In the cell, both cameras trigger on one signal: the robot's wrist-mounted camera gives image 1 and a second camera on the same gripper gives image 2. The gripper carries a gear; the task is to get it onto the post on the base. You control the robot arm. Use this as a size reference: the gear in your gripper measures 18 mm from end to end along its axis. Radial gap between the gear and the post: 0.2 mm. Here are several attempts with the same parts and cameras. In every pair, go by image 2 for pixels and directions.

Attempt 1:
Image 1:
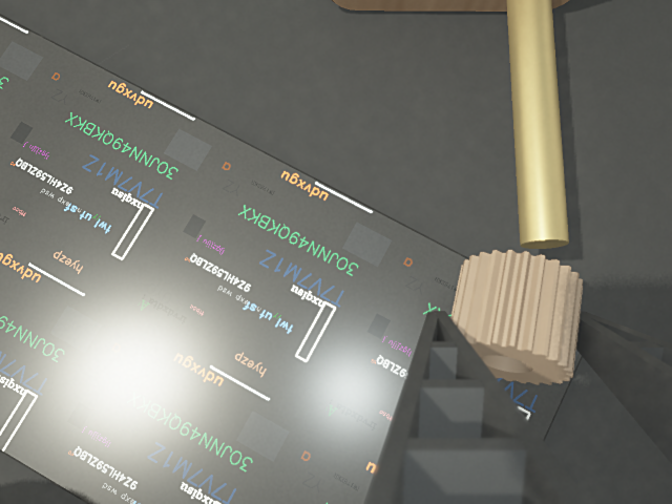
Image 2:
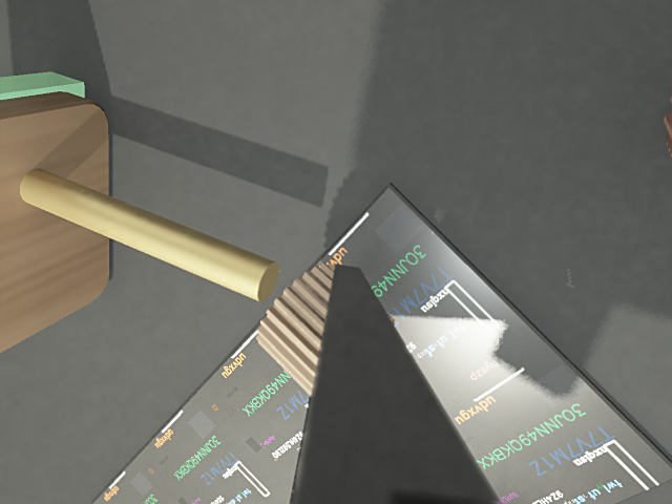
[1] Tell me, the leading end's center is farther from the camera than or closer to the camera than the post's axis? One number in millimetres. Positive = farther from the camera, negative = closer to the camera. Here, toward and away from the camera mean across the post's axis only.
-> 4.6
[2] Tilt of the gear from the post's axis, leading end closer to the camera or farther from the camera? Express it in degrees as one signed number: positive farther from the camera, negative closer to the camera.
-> 2
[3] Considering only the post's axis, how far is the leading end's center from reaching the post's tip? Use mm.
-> 6.3 mm

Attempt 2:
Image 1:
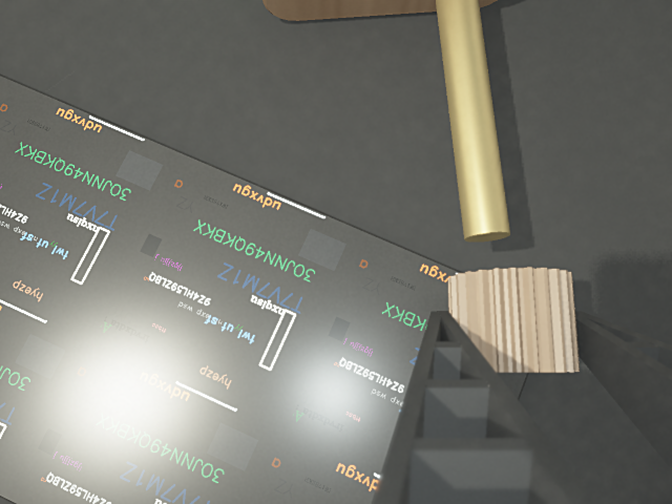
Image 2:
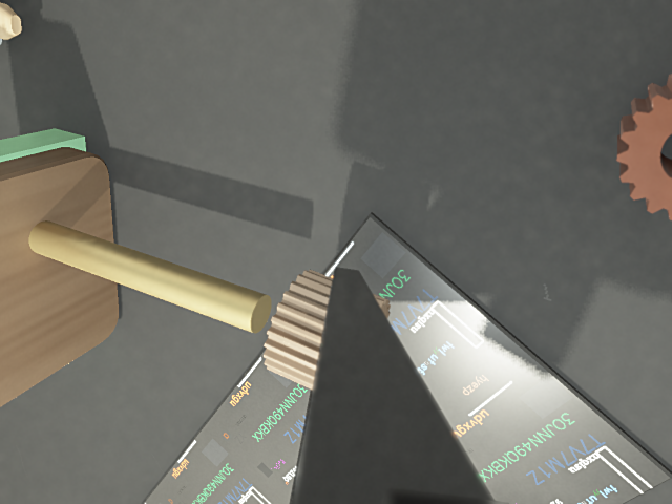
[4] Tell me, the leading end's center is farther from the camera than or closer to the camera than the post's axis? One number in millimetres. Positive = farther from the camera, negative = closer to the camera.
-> -3.0
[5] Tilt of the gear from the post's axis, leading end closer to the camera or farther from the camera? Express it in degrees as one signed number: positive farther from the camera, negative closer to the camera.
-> -3
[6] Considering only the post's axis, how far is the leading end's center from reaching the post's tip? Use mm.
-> 8.7 mm

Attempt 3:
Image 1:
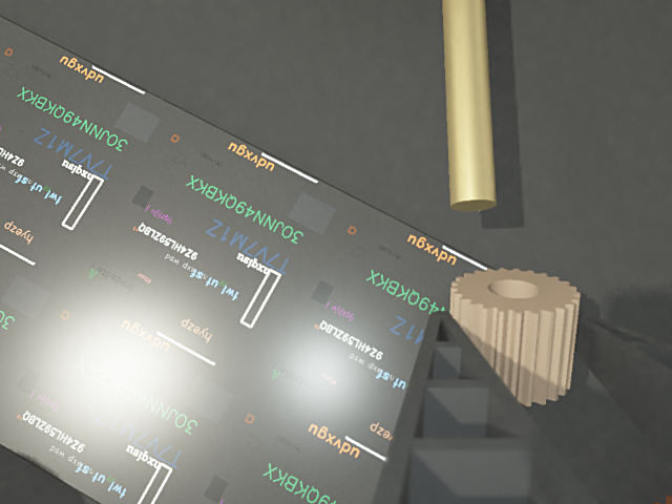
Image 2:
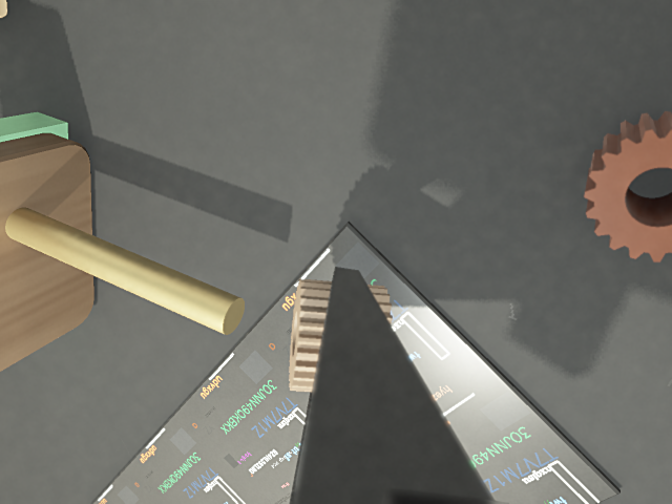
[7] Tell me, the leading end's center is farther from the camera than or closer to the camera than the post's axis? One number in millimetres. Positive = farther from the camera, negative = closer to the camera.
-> -7.1
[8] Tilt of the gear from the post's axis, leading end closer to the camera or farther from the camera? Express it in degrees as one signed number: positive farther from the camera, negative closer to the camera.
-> -22
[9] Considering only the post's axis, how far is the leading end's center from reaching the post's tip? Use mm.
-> 17.6 mm
